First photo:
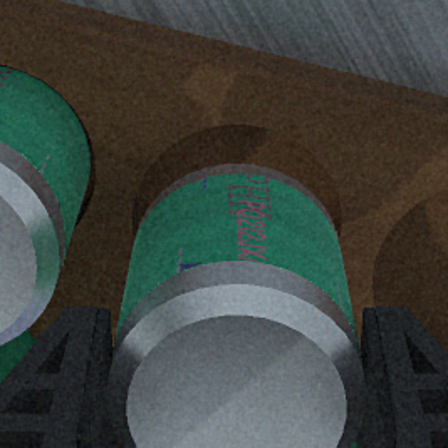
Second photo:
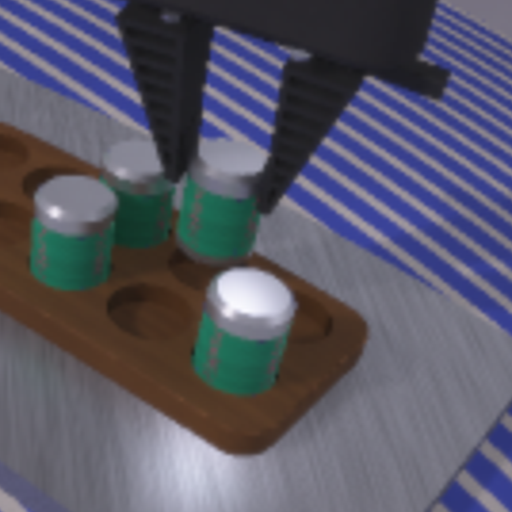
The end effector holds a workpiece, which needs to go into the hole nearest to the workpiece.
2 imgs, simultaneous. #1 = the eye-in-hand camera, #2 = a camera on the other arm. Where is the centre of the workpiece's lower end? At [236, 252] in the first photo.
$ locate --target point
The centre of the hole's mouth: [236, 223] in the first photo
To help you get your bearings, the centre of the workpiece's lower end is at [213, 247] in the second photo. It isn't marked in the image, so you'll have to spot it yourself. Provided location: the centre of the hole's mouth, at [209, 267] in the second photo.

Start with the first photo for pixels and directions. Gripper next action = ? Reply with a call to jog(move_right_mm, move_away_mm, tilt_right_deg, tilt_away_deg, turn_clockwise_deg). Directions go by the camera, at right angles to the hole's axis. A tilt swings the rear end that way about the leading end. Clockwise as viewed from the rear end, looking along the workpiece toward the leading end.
jog(0.0, -0.1, 0, 0, 0)
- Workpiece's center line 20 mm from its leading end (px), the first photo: [236, 336]
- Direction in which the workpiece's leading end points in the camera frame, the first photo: [0.00, -0.41, 0.91]
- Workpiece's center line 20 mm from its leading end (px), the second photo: [224, 195]
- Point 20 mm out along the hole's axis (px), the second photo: [220, 216]
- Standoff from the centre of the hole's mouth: 8.1 mm
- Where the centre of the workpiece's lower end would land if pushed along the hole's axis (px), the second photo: [209, 267]
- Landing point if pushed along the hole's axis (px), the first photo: [236, 224]
